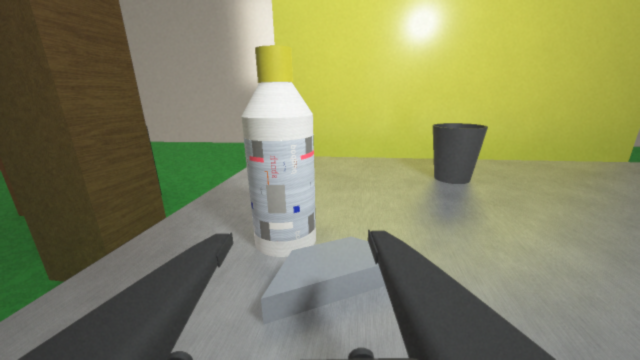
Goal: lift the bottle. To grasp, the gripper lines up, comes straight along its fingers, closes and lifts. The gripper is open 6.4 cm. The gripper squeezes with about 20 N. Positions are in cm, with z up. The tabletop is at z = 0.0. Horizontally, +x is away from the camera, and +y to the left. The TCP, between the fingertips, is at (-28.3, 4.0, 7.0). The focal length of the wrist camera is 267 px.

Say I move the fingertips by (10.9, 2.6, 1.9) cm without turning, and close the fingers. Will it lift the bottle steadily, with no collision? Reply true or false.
true

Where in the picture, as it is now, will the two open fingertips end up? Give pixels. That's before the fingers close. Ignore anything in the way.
(239, 151) and (315, 150)
